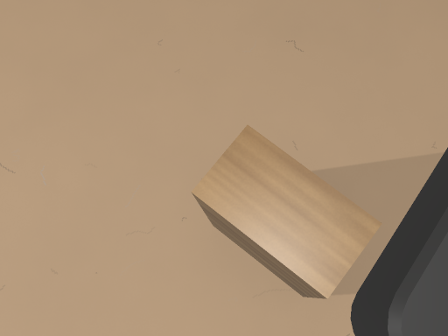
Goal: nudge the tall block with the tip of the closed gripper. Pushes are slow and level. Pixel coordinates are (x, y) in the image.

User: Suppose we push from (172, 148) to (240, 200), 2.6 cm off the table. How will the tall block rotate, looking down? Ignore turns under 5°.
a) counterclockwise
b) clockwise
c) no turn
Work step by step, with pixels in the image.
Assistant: In the image, it goes mostly right.
The center of mass is at (279, 224). Projected to the push's height, it's at (278, 229).
The push's line passes through the center of mass.
Pushing right, through the center of mass, slides it with almost no turn.
Answer: c
